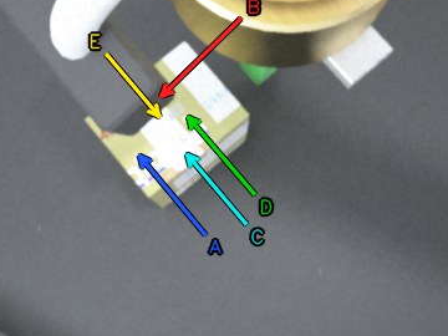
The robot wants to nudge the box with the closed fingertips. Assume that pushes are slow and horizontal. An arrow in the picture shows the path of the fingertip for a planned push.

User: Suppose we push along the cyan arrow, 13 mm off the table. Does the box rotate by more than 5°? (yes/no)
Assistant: no
